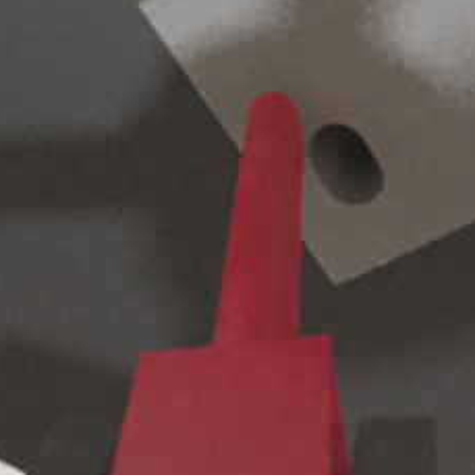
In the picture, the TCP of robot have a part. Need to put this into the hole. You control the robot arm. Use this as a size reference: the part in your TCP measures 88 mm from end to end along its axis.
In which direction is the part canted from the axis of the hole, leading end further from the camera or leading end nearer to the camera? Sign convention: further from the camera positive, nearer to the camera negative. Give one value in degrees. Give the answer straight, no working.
2
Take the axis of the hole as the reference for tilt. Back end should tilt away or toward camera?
away
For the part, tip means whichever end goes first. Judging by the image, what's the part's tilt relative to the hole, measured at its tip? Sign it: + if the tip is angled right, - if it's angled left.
-5°
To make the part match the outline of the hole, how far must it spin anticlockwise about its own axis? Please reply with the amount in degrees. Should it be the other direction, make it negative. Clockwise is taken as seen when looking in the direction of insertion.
25
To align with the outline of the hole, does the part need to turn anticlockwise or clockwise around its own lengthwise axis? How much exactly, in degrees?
Anticlockwise, 25°
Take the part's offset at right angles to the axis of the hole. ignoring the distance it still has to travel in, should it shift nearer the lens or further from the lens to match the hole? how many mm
further from the lens, 3.1 mm
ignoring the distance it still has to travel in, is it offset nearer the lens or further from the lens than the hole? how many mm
nearer the lens, 3.1 mm
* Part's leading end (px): (276,133)
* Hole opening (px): (346,166)
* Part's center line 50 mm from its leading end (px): (258,339)
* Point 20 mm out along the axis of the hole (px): (334,236)
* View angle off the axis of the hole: 27°
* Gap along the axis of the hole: 0.19 cm
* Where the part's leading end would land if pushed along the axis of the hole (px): (277,127)
